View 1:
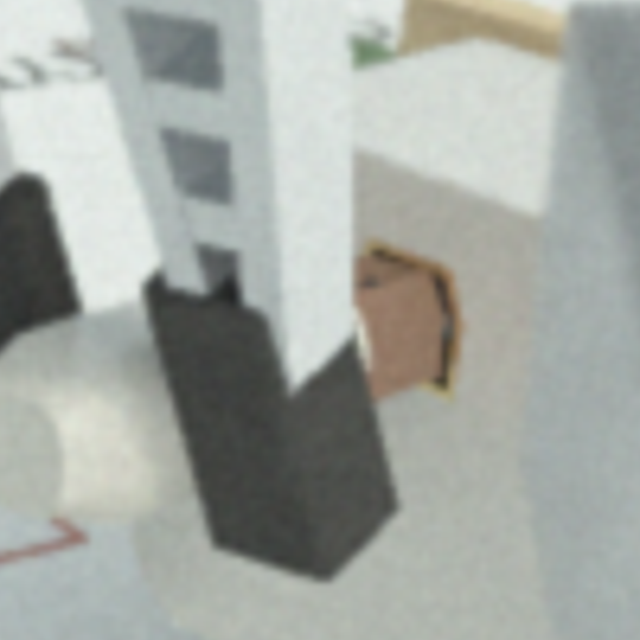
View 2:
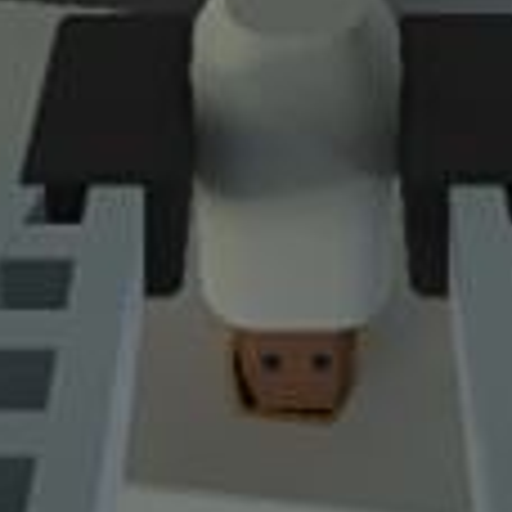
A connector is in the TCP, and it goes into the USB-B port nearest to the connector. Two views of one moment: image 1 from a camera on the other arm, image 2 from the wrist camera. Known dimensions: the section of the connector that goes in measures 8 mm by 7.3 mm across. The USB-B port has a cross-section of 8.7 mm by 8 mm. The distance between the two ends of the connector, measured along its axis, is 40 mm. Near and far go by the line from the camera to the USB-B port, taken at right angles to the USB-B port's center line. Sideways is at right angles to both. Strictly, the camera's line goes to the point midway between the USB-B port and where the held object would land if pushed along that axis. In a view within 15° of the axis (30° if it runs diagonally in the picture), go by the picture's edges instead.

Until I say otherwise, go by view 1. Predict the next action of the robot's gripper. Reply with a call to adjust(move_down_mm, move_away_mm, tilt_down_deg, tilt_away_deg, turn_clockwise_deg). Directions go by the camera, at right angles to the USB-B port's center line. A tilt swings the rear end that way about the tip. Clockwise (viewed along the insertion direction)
adjust(0.3, -0.1, 1, 0, 8)
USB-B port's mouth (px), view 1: (402, 315)
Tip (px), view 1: (398, 312)
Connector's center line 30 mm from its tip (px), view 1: (116, 412)
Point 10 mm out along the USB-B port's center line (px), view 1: (316, 347)
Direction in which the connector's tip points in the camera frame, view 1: [0.69, -0.09, 0.72]
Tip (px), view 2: (296, 361)
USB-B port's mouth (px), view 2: (292, 361)
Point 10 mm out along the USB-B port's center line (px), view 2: (291, 277)
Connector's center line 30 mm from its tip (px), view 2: (296, 93)
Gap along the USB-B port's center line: 0.2 mm
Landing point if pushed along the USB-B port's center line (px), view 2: (296, 363)
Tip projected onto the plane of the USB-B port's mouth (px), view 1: (399, 311)
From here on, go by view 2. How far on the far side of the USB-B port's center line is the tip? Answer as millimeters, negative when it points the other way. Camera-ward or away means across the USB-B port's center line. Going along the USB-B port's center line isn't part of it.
-0.2
